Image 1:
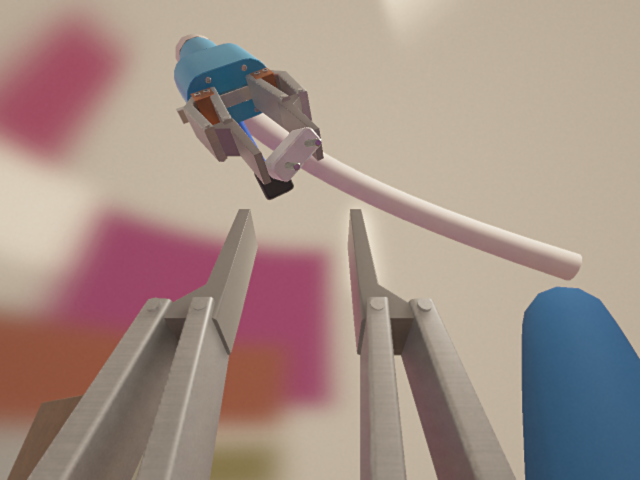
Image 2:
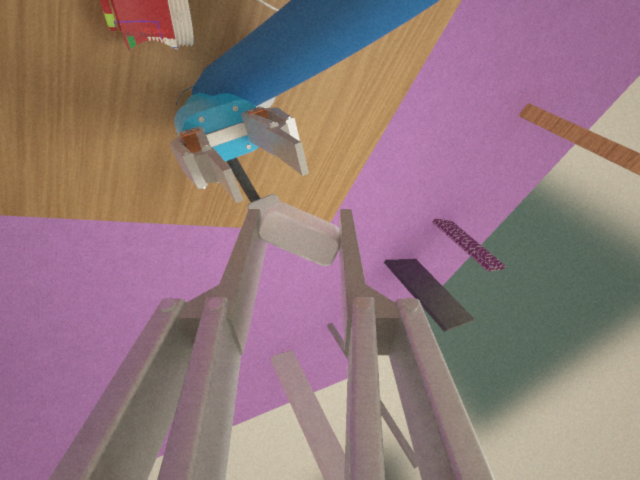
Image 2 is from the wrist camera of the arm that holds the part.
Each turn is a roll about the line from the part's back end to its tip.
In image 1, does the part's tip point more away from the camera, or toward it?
toward

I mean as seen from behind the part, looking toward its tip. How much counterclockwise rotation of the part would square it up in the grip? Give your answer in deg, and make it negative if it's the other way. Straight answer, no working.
24

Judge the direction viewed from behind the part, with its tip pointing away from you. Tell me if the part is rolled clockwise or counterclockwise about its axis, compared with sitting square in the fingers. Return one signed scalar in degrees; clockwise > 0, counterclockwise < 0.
24
